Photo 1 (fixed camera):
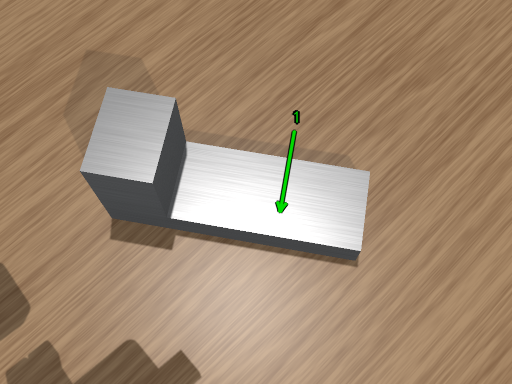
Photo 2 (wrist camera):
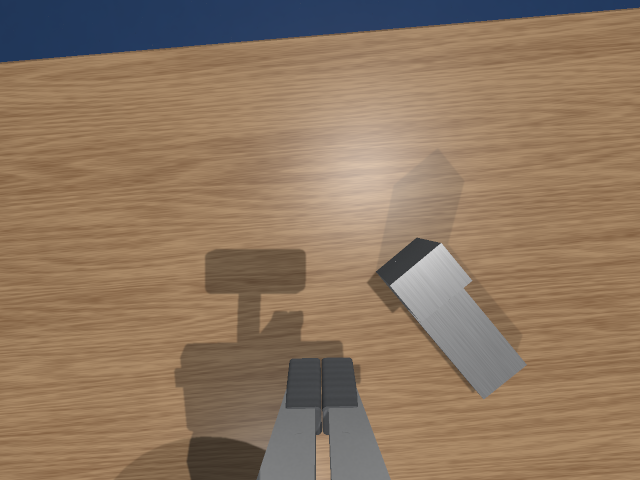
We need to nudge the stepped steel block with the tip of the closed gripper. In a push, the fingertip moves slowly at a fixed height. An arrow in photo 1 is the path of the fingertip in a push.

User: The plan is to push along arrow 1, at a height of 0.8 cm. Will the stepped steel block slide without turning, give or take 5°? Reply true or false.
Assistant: false
